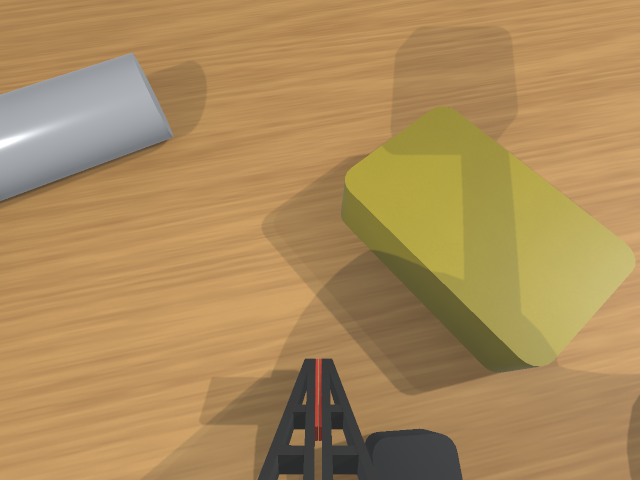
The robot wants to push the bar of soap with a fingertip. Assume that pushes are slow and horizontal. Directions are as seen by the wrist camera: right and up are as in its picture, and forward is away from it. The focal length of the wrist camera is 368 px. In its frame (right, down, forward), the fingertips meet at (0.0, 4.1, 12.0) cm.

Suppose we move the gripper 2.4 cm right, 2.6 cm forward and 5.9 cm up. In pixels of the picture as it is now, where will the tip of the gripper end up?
(378, 194)

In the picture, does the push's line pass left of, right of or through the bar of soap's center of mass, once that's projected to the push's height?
Left of it

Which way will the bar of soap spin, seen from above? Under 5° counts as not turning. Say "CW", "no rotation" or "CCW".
CW

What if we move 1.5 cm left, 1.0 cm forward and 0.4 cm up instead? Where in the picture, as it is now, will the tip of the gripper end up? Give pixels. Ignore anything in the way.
(276, 345)

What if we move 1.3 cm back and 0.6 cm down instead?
(318, 400)

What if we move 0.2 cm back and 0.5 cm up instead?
(318, 353)

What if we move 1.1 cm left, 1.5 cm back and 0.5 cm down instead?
(281, 402)
